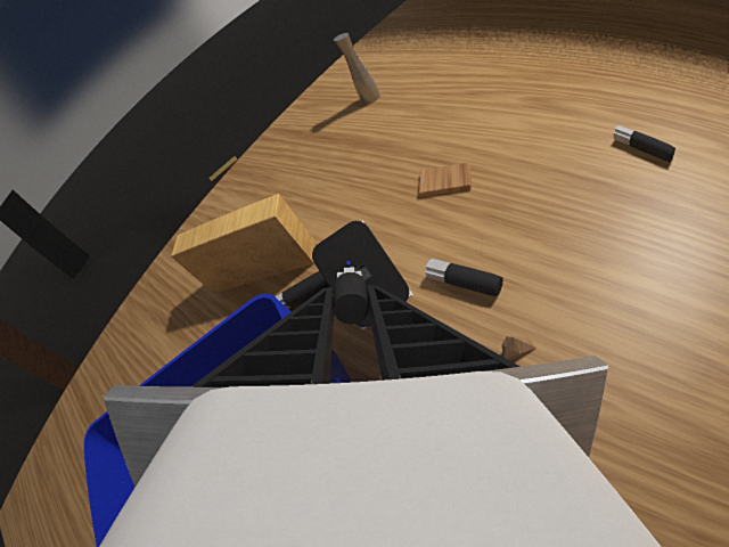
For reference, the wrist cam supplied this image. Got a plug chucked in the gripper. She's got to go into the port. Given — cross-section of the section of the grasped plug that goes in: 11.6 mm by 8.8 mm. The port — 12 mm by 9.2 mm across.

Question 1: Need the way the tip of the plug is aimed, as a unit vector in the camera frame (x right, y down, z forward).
[-0.04, -0.20, 0.98]

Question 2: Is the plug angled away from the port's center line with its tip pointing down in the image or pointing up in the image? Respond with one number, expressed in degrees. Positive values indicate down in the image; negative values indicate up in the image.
-15

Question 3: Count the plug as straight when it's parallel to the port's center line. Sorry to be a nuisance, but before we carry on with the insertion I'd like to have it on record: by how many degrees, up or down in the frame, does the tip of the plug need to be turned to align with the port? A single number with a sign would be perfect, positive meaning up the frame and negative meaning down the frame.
-15°

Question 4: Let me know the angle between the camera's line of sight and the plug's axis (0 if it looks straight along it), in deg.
13 degrees

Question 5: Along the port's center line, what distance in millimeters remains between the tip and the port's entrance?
Hard to tell when looking along the axis: roughly 0 to 15 mm. A look from the side would settle it.

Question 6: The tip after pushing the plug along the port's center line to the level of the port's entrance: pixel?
(351, 278)

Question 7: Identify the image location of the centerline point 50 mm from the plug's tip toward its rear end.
(351, 307)

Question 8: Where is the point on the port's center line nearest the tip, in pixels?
(356, 275)

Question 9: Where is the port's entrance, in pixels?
(357, 276)

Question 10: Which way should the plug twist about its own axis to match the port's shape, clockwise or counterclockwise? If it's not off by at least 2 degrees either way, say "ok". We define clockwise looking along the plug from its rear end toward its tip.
Counterclockwise

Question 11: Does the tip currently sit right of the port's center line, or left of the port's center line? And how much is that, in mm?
Left, 3.5 mm

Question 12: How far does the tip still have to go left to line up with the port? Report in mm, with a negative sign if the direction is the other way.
-3.5

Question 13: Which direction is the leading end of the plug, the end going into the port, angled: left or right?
left

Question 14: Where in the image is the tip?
(349, 278)

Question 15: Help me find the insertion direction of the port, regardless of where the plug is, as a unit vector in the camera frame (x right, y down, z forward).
[0.05, 0.05, 1.00]

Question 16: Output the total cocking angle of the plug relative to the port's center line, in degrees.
16 degrees
